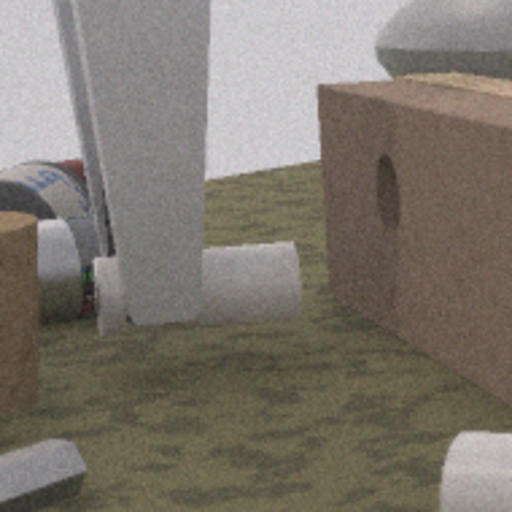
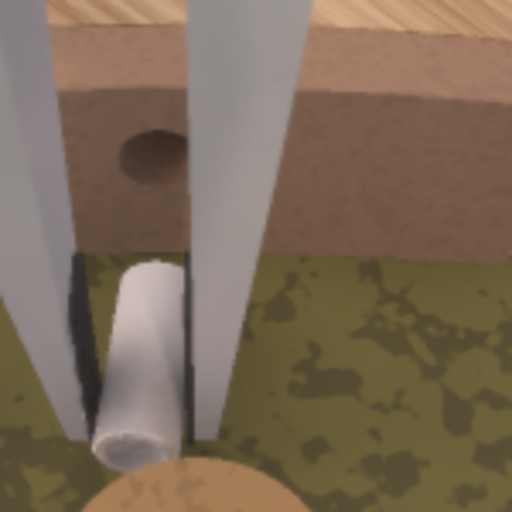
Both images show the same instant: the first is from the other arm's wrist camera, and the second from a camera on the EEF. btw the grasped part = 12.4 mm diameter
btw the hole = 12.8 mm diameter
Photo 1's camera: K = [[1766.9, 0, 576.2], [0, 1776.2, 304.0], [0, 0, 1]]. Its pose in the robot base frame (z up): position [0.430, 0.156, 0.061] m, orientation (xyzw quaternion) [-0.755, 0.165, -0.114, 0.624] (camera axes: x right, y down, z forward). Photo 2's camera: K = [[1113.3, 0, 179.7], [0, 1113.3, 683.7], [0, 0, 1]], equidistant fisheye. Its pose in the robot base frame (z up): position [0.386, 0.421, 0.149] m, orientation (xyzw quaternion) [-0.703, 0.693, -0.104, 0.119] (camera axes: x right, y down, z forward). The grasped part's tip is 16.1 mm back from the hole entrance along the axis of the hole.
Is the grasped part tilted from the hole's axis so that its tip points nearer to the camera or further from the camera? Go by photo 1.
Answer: nearer
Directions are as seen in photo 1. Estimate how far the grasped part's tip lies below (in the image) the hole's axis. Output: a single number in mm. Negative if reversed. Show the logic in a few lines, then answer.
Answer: Tip at (295, 280), hole at (387, 194)
Gap along the axis ≈ 16.1 mm
Pushed straight in, it lands at (392, 270)
Its miss has a component of 76.0 px toward the bottom of the picture
Scale that way ≈ 6.22 px/mm
Offset = 76.0 / 6.22 = 12.2 mm
So: 12.2
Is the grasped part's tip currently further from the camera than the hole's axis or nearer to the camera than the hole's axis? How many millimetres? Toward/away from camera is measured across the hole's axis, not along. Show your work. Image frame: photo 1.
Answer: Photo 1: tip at (295, 280), hole at (387, 194)
Photo 2: tip at (160, 287), hole at (159, 159)
Let g be the gap along the axis, d the offset away from photo 1's camera, and s the offset downward in photo 1
s ≈ 12.2 mm
In photo 1 it looks 15.9 mm out along the axis: 0.96 g + 0.28 d - 0.01 s = 15.9
In photo 2 it looks 1.0 mm across the axis (right is positive): -0.98 d + 0.22 s = 1.0
Solving: g = 16.2 mm, d = 1.7 mm
So: further, 1.7 mm
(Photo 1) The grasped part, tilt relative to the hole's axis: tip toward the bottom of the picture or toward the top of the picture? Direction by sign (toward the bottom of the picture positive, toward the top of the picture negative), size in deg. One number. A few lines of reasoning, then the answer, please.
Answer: Tip at (295, 280)
30 mm back along its center line: (100, 298)
If it were straight, that would be at (102, 301)
The difference has a component of 2.7 px toward the top of the picture
At about 6.56 px/mm, that's 2.7 / 6.56 = 0.4 mm
Its rear end leans asin(0.4 / 30) = 1° that way, so its tip points toward the bottom of the picture
So: 1
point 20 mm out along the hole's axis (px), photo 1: (265, 205)
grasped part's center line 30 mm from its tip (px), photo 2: (136, 451)
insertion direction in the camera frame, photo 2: [0.02, -0.95, 0.31]
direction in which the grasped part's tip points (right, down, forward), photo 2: [0.11, -0.95, 0.31]
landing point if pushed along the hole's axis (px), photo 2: (163, 211)
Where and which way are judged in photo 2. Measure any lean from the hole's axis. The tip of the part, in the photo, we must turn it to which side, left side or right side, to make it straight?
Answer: left
